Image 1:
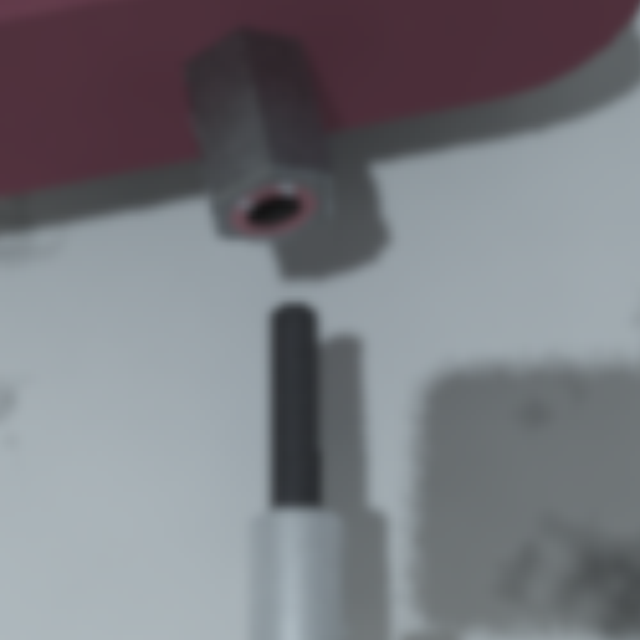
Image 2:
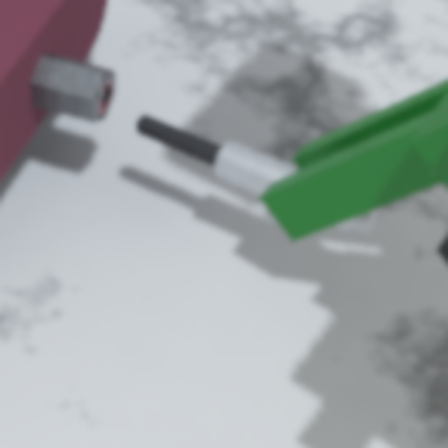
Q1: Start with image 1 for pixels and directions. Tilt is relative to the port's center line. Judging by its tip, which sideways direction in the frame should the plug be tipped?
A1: Left
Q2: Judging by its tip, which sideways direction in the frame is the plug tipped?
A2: Right
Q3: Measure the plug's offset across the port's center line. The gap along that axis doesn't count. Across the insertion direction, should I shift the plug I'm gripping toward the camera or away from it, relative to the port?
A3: I should shift it toward the camera.
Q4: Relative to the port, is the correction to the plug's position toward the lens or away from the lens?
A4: Toward the lens
